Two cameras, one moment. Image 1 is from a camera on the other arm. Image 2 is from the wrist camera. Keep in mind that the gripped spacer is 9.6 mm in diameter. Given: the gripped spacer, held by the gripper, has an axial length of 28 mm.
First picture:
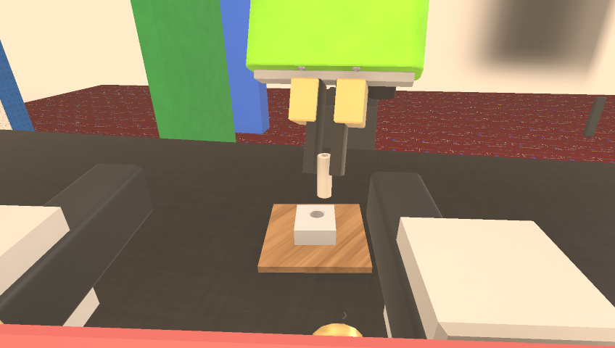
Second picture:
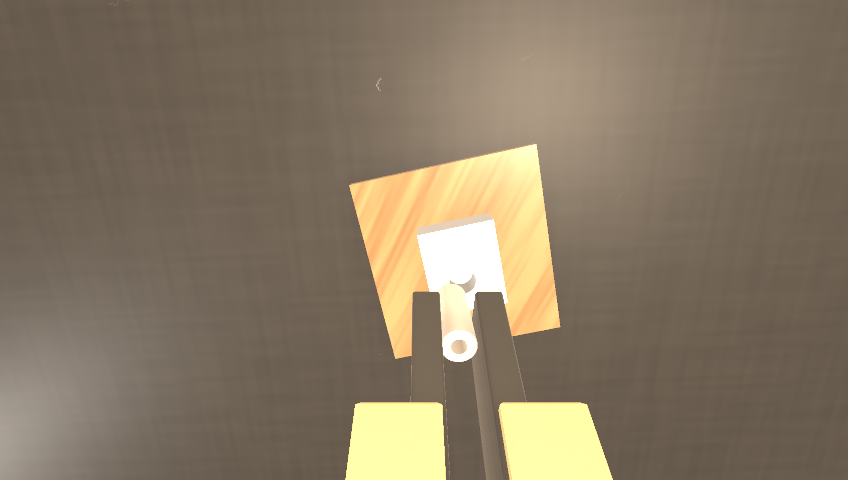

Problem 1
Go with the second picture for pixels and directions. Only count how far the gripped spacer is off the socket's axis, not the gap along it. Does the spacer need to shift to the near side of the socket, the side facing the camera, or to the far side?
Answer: far
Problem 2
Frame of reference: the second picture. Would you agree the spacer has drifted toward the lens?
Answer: Yes
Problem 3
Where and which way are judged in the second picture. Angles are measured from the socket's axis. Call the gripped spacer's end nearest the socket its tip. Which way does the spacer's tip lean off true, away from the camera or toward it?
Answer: Toward
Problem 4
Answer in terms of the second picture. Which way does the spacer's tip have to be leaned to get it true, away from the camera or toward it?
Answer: Away
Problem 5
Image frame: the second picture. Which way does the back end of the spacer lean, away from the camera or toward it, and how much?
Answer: Away from the camera, 3 degrees.
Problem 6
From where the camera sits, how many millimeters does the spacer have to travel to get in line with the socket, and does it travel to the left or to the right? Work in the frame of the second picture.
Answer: 5.2 mm, to the right
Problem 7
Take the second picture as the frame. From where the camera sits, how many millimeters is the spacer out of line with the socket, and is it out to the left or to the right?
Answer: 5.2 mm, to the left
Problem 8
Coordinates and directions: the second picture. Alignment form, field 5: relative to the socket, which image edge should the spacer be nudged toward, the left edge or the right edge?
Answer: Right edge
